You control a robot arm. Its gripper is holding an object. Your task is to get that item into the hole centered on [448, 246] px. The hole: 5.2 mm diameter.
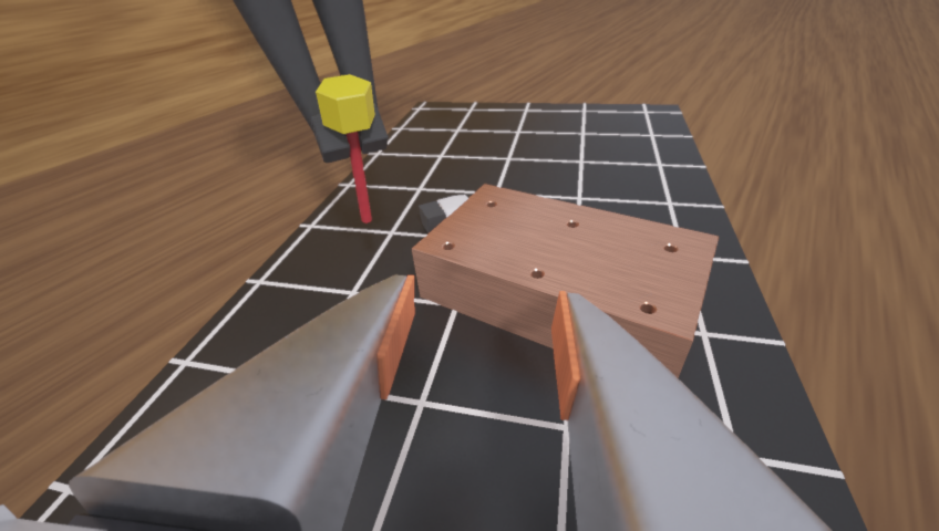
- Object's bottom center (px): (366, 219)
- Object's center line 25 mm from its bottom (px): (358, 174)
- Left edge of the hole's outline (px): (442, 247)
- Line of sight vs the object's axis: 49 degrees
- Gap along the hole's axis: 6.9 mm
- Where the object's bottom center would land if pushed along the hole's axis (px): (369, 232)
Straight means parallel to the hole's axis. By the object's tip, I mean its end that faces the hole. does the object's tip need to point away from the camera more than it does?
no
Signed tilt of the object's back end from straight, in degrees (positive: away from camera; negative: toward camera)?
-10°
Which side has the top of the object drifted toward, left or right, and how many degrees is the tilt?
Right, 4°
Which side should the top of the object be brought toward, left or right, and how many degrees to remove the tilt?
Left, 4°
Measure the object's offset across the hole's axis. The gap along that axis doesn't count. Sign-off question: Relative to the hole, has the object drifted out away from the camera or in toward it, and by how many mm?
Out away from the camera, 22.0 mm
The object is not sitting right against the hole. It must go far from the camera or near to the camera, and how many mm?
Near to the camera, by 22.0 mm.
